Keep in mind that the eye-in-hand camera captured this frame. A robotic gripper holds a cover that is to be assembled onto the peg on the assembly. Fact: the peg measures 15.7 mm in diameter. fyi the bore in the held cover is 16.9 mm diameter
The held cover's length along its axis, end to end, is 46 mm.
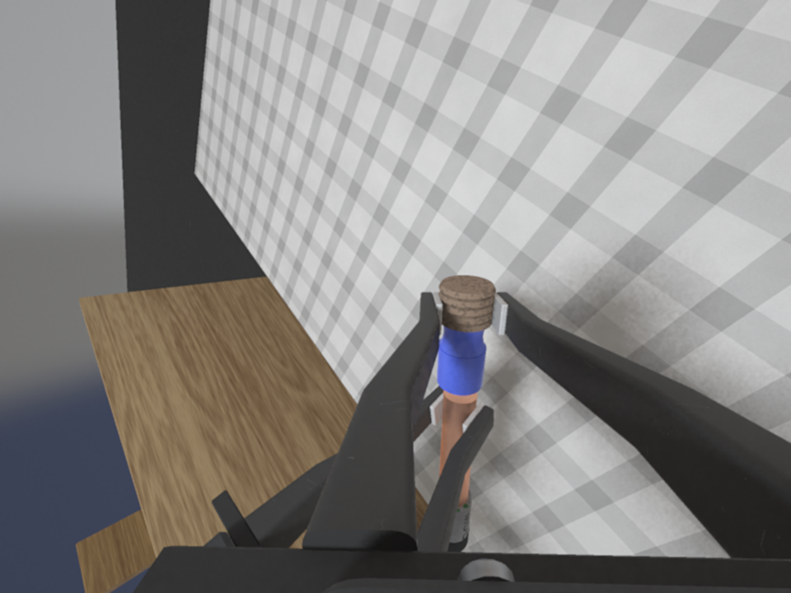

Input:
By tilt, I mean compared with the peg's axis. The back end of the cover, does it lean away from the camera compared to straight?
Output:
No
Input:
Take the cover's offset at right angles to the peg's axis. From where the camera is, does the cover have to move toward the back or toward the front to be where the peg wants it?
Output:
back
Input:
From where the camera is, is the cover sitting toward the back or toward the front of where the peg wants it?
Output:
front
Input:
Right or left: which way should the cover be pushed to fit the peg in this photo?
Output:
It should be pushed to the right.
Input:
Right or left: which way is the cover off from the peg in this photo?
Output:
It's off to the left.
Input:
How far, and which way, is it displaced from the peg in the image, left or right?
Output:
1 mm left
